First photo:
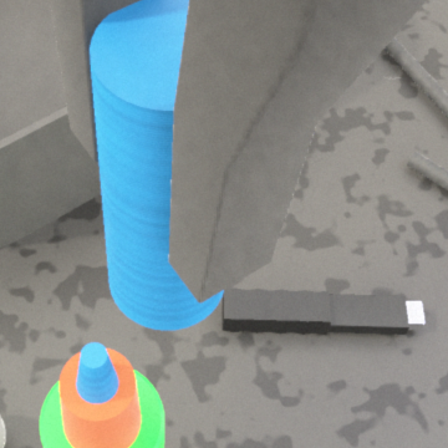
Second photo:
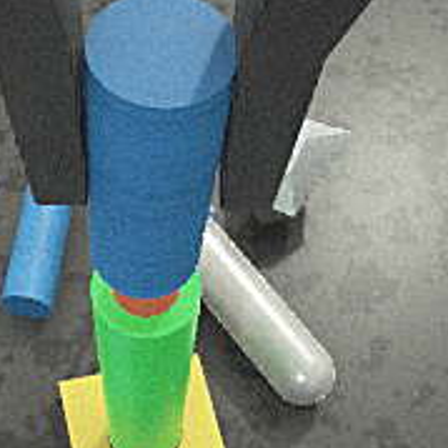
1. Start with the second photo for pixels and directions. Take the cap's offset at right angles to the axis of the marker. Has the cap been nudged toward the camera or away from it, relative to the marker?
Toward it
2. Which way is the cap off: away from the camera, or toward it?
toward
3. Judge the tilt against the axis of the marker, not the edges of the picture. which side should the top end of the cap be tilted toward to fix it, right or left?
left
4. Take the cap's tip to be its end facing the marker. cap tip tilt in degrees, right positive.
-2.0
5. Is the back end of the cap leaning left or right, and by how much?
Right, 2.0°
